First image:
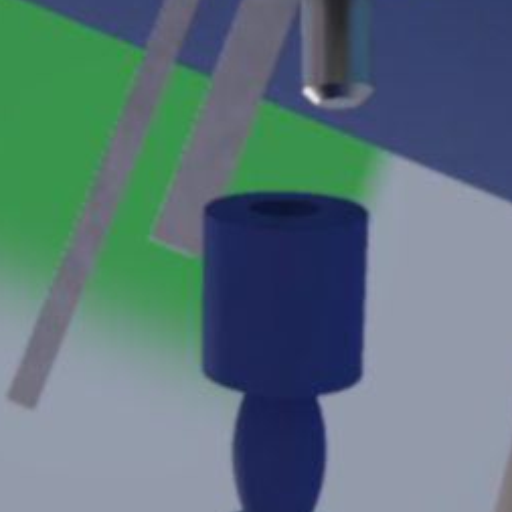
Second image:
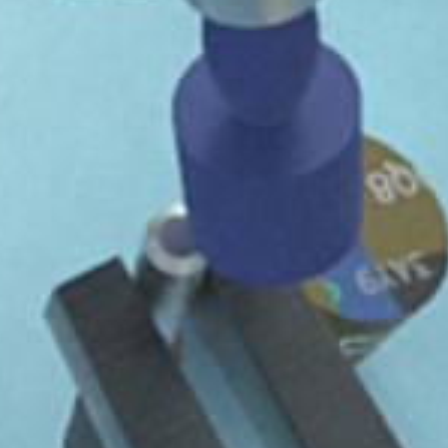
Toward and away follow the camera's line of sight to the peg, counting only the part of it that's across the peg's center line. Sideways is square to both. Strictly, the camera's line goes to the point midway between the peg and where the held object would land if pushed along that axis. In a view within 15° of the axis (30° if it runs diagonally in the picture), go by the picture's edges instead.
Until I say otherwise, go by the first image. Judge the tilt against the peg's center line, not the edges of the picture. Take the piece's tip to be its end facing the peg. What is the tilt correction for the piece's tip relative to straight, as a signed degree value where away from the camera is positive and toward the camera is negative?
+21°

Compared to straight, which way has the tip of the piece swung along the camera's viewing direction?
Toward the camera

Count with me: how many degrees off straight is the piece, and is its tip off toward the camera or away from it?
21 degrees, toward the camera.

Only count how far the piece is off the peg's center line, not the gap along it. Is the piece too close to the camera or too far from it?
Too close

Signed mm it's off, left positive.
7 mm

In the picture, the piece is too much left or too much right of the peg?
Too much left

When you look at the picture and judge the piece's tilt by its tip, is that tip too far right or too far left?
The tip is too far right.
